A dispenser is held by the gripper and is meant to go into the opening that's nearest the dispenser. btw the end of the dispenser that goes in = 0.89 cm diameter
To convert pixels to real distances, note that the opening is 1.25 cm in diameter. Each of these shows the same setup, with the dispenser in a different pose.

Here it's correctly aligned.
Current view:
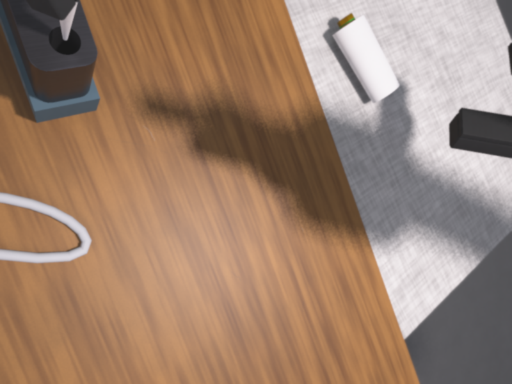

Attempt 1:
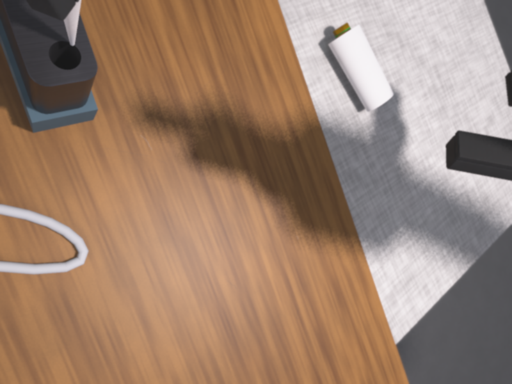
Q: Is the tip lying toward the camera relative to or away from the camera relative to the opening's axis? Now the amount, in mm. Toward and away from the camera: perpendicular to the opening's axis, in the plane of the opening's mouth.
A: 5.0 mm away

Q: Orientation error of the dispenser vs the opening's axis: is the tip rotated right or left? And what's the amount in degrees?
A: 5° right

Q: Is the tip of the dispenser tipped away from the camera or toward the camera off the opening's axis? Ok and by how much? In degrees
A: 2° toward
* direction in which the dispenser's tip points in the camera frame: [-0.39, 0.13, 0.91]

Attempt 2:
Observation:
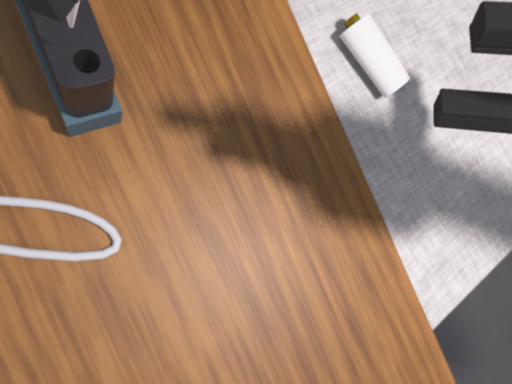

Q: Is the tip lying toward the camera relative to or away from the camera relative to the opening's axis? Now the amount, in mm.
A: 3.2 mm away

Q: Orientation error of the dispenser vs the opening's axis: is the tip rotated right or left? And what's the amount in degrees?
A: 3° left

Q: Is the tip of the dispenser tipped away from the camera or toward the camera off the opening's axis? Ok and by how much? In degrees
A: 9° away
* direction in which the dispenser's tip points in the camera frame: [-0.41, -0.01, 0.91]

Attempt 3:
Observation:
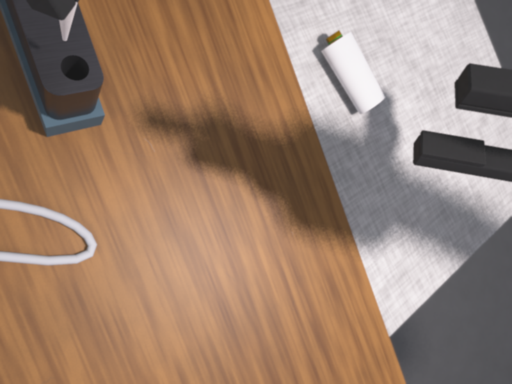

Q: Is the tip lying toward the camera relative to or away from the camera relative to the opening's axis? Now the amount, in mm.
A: 2.3 mm away

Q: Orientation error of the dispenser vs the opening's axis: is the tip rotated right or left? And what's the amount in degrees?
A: 0°

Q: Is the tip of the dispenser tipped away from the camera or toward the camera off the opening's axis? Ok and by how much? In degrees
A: 0°
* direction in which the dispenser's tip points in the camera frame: [-0.45, 0.10, 0.89]

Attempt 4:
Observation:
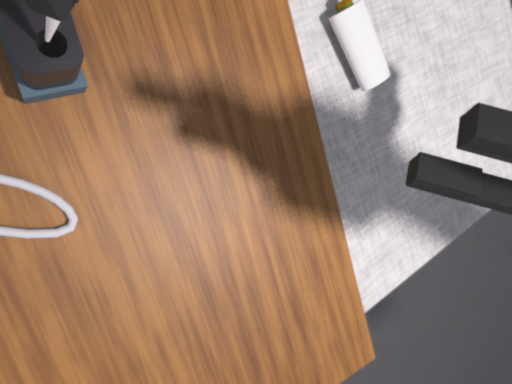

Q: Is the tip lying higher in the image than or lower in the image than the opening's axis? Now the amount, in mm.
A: 1.3 mm lower

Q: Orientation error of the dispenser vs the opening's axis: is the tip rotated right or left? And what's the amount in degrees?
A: 7° left

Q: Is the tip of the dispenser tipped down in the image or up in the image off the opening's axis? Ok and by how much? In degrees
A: 11° down
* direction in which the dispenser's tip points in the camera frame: [-0.56, 0.13, 0.82]

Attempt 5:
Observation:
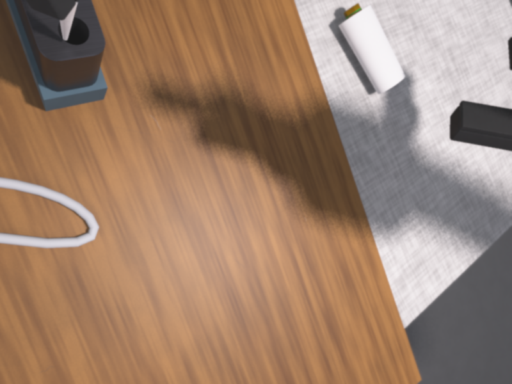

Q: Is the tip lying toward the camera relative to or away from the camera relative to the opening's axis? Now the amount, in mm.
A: 5.7 mm toward

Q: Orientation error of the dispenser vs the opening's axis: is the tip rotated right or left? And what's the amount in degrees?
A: 1° left

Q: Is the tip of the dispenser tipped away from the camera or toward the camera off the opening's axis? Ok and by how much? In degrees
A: 2° toward
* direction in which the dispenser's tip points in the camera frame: [-0.45, 0.09, 0.89]

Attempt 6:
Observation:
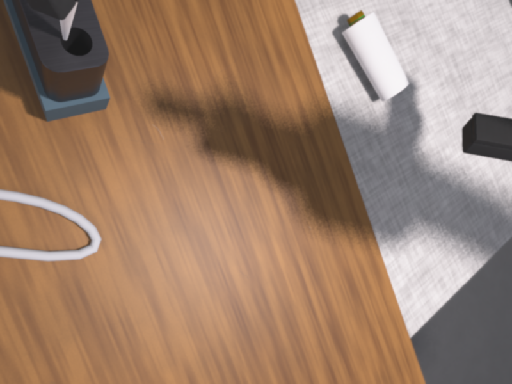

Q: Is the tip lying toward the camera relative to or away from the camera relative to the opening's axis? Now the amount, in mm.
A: 0.4 mm away

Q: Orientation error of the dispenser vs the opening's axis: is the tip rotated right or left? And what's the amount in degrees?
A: 1° left

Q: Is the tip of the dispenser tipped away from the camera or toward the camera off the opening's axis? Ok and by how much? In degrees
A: 1° toward
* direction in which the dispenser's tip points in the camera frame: [-0.45, 0.09, 0.89]

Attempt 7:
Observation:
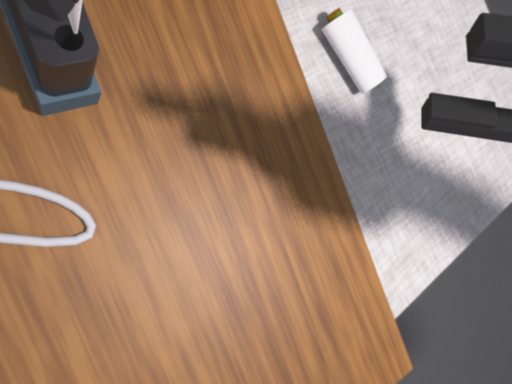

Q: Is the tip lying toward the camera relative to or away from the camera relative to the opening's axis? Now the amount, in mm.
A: 4.6 mm toward

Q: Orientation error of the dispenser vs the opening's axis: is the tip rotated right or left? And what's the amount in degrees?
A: 4° right

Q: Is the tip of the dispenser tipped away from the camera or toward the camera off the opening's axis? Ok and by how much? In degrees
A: 4° away
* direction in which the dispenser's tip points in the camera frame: [-0.38, 0.04, 0.92]
